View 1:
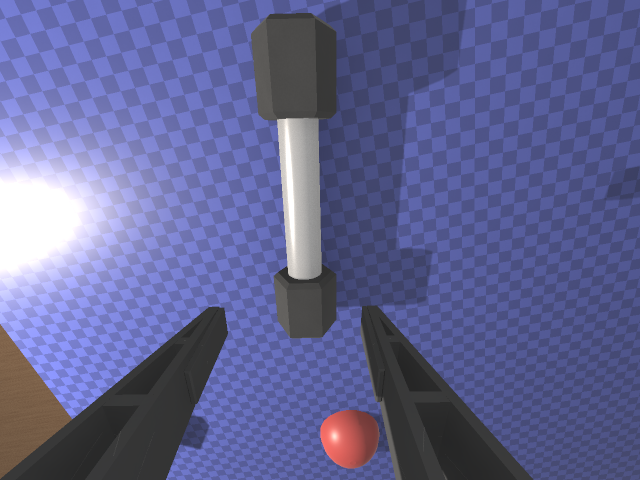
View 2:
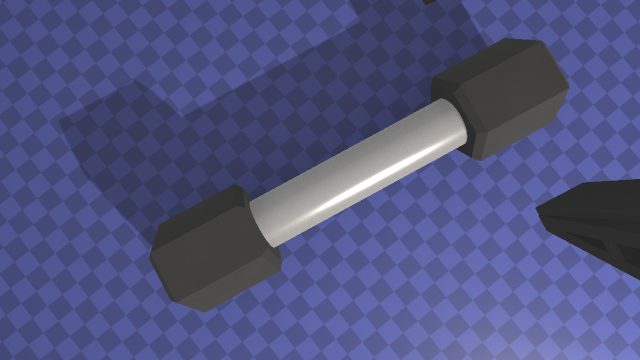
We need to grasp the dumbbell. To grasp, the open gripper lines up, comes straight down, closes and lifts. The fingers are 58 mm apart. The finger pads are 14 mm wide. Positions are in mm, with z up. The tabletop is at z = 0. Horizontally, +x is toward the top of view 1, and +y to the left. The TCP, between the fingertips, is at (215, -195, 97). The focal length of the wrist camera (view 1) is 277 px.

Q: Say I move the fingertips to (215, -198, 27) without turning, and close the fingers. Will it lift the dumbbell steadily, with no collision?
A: No

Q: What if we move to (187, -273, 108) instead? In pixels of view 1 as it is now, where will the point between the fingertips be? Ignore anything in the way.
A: (472, 386)

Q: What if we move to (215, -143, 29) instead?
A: (221, 255)

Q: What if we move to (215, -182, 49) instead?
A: (277, 268)

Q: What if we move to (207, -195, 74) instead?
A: (297, 304)

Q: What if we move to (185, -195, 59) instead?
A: (300, 319)

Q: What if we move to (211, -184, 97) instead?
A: (267, 328)

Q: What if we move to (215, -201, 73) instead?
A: (307, 289)

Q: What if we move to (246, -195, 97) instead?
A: (291, 254)
